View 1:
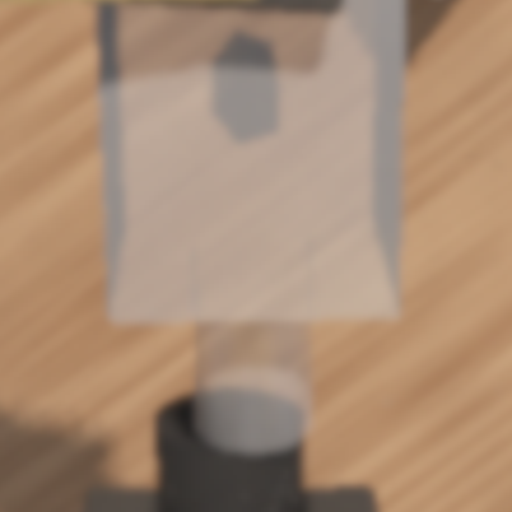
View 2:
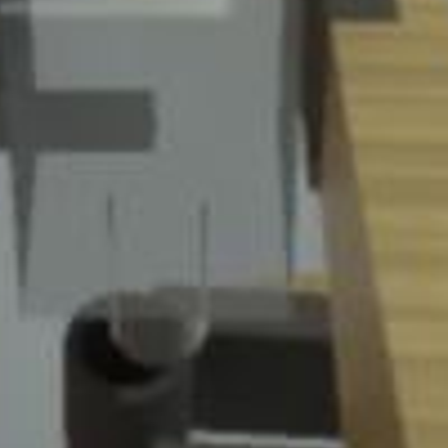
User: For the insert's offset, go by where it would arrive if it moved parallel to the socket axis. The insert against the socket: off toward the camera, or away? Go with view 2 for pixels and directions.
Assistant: away
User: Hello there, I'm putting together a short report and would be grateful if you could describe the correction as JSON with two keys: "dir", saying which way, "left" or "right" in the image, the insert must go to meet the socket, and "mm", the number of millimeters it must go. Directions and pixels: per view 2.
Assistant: {"dir": "left", "mm": 3.7}
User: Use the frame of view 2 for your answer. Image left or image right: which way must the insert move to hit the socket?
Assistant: Image left
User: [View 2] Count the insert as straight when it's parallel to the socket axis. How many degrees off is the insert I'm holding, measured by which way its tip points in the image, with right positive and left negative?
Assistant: 2°
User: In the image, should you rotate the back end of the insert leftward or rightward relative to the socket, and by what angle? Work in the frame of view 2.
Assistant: Rightward, 2°
